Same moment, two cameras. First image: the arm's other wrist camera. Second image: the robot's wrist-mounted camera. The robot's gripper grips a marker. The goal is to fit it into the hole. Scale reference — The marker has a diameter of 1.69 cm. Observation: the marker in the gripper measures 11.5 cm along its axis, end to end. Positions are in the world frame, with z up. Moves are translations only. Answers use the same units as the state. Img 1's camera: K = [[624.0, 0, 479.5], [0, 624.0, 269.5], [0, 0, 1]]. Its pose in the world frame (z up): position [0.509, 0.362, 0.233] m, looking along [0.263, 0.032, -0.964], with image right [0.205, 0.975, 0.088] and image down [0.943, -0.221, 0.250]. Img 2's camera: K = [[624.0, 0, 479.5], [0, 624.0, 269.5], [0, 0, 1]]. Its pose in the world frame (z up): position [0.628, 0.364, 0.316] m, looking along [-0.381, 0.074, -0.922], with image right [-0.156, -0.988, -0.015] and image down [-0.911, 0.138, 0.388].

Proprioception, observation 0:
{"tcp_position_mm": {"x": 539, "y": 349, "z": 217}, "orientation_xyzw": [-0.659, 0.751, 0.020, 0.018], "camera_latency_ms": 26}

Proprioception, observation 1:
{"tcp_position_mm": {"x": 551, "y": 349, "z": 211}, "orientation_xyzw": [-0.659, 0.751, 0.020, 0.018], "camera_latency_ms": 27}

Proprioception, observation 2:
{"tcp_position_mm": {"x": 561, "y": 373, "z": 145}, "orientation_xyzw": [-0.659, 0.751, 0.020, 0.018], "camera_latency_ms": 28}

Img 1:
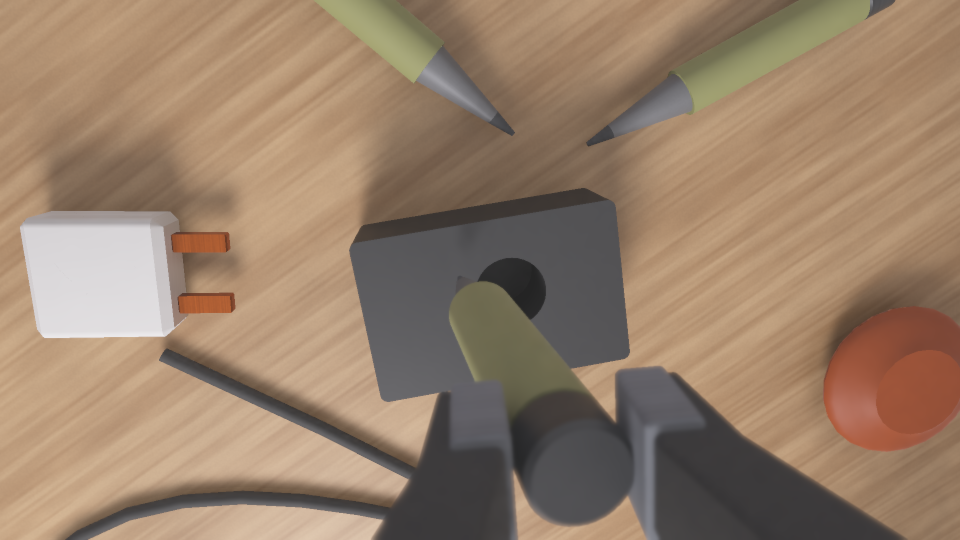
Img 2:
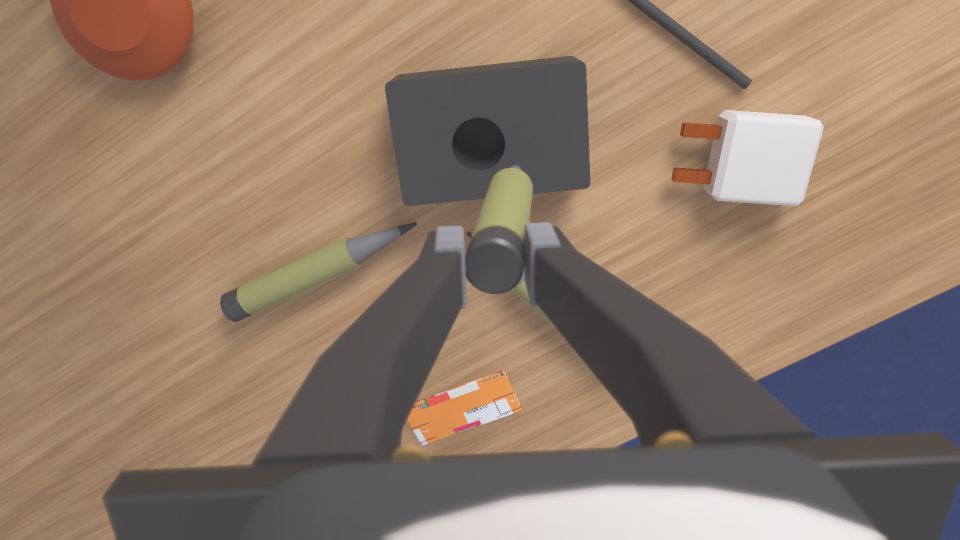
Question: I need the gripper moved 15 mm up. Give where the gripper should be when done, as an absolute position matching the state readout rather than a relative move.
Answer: {"x": 561, "y": 373, "z": 160}
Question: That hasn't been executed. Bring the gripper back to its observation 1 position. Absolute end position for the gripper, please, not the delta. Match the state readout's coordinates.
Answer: {"x": 551, "y": 349, "z": 211}
